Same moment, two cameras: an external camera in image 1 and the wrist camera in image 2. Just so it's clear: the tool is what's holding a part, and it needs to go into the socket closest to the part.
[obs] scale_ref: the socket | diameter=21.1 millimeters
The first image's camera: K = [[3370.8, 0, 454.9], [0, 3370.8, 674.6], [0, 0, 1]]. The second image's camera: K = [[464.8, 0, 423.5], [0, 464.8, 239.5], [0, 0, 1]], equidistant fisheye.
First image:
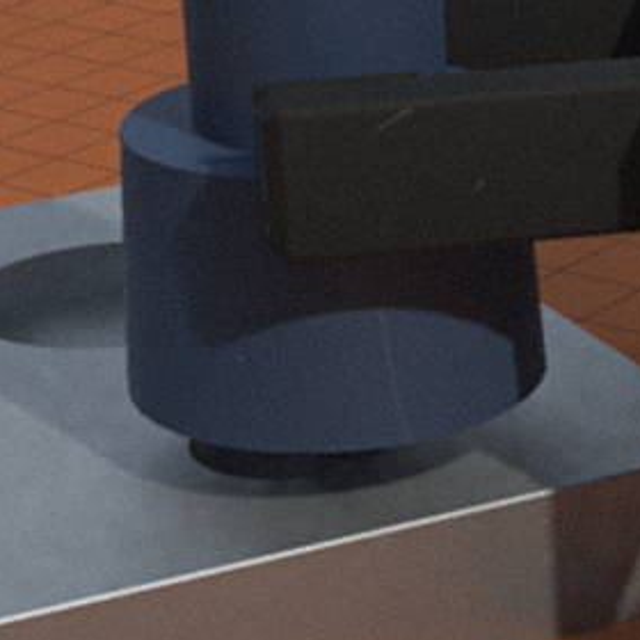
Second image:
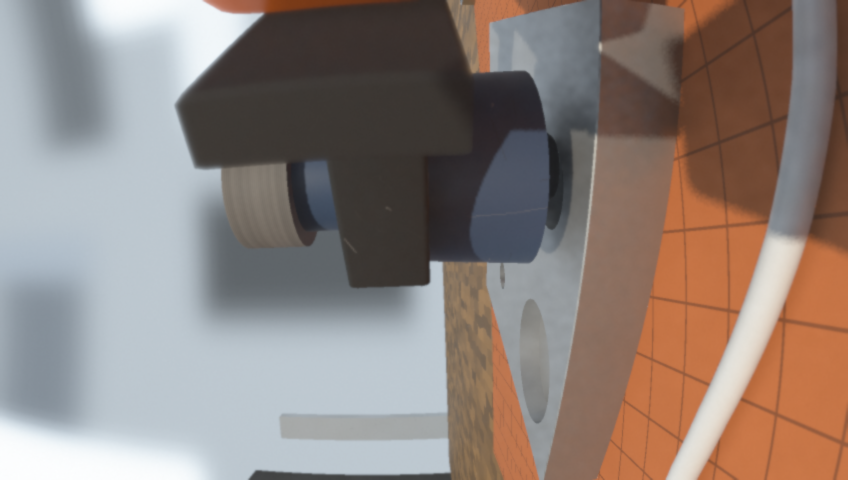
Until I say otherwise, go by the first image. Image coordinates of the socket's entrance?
x=289, y=439
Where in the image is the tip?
x=341, y=429
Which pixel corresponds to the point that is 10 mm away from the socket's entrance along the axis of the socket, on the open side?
x=283, y=349
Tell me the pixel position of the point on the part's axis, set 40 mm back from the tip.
x=316, y=52
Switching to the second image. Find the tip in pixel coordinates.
x=550, y=166
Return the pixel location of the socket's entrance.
x=549, y=184
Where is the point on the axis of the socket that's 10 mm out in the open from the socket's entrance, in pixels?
x=508, y=185
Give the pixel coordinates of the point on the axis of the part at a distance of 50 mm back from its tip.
x=327, y=173
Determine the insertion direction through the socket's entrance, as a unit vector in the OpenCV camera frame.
[1.00, -0.04, 0.01]
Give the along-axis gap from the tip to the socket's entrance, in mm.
0.8 mm
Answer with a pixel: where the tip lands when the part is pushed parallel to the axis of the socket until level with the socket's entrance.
x=553, y=166
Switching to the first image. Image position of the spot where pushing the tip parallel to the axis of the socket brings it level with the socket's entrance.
x=342, y=436
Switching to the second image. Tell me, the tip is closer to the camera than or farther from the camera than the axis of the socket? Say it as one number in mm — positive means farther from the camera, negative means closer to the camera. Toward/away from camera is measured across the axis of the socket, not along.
-3.4
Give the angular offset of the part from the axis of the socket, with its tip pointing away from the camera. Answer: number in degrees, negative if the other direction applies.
-0.2
